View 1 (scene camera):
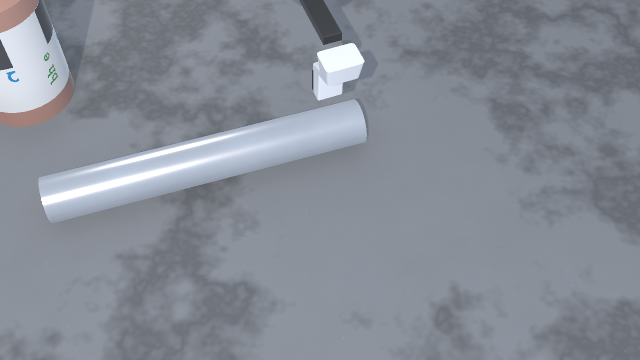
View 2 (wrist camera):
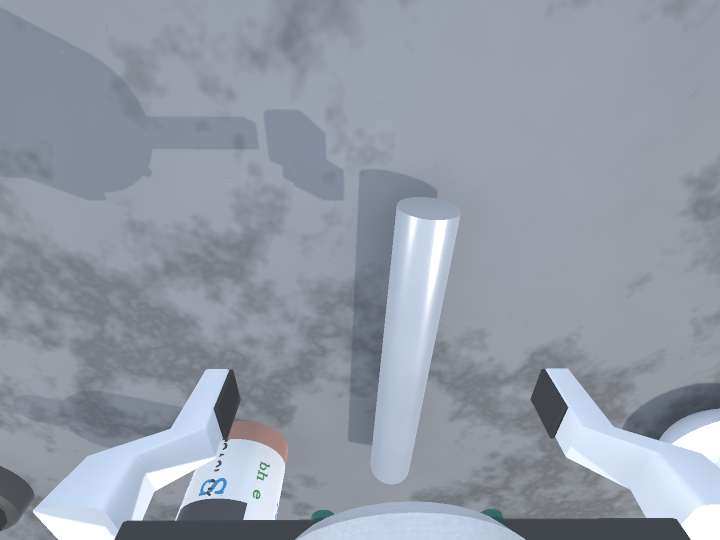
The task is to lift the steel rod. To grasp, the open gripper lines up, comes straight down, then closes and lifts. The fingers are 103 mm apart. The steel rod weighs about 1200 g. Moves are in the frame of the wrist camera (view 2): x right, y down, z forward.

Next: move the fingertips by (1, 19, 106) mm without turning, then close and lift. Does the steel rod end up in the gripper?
Yes

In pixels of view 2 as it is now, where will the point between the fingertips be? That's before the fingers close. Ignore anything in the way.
(375, 360)

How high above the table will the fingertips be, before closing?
8 mm
